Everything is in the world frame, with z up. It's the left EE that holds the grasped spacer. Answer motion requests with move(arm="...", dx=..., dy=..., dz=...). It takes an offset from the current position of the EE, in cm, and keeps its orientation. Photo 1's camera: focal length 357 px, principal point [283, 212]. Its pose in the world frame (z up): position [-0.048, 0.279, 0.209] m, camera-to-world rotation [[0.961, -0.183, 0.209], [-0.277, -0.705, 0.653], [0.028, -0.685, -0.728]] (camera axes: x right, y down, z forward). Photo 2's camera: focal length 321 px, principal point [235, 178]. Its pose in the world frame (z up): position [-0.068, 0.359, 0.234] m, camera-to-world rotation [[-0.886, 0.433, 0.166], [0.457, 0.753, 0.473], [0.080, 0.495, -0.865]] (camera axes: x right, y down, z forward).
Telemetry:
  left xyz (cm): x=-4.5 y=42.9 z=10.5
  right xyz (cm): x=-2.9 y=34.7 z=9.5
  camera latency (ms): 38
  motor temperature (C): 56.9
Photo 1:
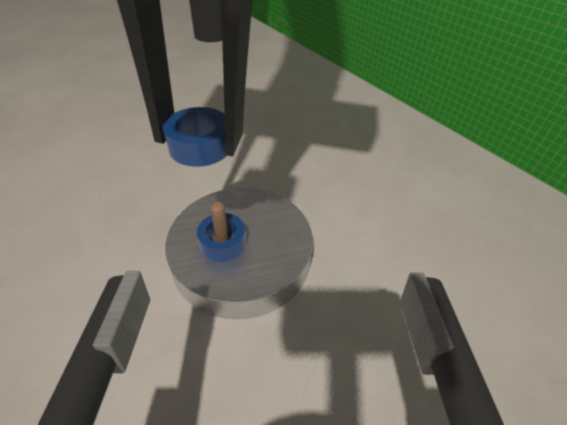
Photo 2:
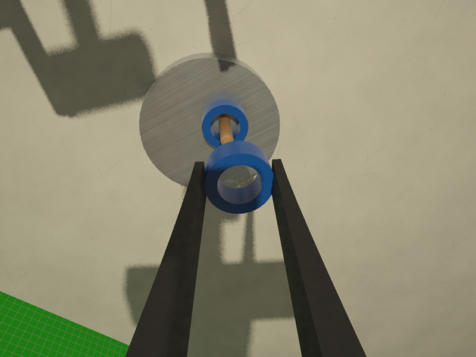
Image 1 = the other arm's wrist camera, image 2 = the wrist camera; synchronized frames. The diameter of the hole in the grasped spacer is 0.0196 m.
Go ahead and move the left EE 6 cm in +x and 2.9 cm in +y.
move(arm="left", dx=6.0, dy=2.9, dz=0.0)
